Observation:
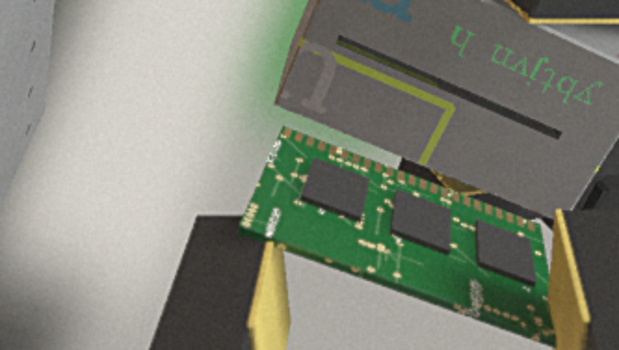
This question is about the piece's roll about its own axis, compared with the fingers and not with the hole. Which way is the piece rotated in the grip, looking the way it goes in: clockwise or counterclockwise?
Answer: clockwise

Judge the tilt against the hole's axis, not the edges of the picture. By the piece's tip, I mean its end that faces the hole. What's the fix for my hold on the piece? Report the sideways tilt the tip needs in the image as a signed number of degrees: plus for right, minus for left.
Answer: -2°

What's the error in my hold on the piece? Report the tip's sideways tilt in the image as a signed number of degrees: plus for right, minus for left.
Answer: 2°

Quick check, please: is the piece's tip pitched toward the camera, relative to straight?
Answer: No

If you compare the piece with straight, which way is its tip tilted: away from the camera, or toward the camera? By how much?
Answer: Away from the camera, 5 degrees

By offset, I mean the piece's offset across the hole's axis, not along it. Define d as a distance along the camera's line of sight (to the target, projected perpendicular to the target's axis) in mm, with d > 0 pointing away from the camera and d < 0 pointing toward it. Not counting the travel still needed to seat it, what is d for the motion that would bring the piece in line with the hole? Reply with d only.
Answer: -4.4

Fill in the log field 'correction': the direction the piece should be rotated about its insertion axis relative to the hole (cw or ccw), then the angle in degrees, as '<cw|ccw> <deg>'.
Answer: cw 3

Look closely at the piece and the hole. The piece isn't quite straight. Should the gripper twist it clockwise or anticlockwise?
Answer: clockwise

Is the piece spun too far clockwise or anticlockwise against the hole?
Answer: anticlockwise

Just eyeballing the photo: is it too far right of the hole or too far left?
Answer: It's too far left.

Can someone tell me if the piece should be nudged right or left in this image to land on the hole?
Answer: It should be nudged right.

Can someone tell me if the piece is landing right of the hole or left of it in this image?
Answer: It's landing left of it.
